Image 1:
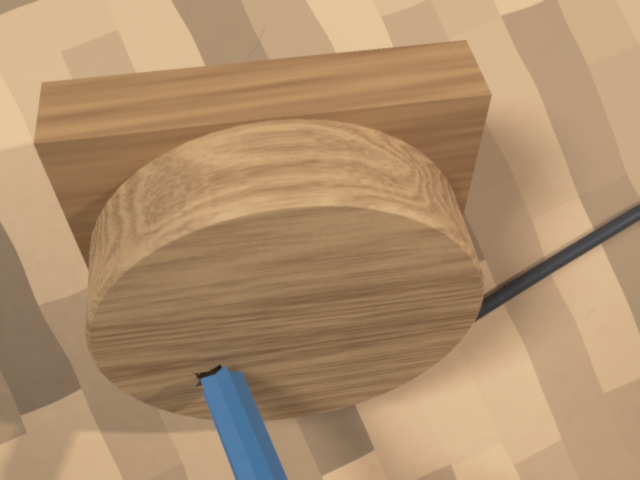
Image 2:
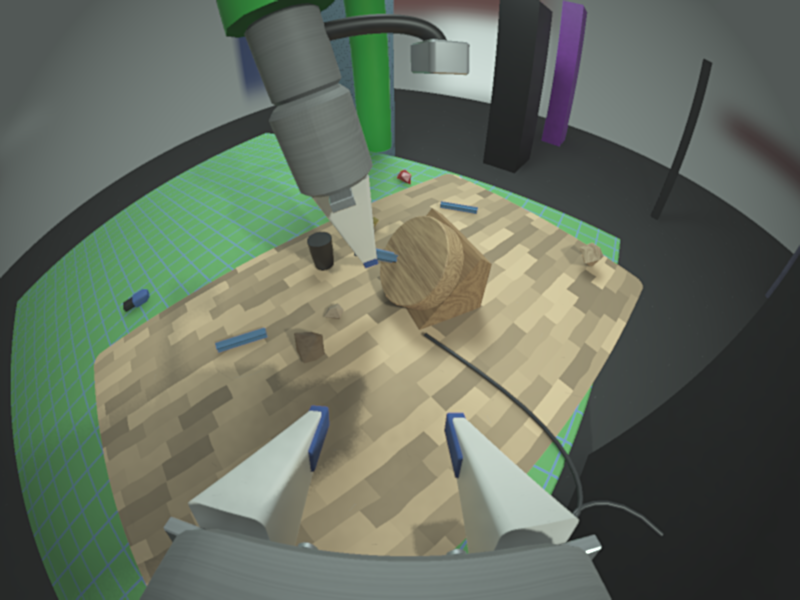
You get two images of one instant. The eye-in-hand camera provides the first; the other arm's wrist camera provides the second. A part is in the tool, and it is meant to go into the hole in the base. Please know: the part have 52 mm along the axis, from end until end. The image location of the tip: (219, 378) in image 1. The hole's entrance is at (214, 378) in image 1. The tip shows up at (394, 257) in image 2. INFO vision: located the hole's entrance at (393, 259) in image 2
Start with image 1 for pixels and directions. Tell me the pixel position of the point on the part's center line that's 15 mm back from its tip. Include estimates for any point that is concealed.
(242, 436)
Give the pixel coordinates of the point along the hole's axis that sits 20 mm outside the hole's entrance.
(220, 463)
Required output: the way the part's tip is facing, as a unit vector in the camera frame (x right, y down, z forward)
[-0.41, -0.71, 0.58]
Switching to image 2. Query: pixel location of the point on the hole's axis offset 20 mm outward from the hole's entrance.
(377, 253)
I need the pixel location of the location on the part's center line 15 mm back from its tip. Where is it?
(384, 255)
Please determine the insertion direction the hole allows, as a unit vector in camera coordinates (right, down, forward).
[0.71, 0.19, 0.67]
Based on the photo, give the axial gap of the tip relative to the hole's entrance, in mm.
1 mm
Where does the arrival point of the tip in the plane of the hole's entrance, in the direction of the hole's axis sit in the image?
(395, 258)
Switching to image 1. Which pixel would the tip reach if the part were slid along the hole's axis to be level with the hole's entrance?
(218, 372)
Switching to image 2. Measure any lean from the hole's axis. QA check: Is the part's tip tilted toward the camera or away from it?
The tip is tilted 14° away from the camera.
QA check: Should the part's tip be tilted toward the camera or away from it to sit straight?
The tip should be tilted 14° toward the camera.
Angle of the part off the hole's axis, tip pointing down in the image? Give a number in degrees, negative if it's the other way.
-6
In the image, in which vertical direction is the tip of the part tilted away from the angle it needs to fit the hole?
Up
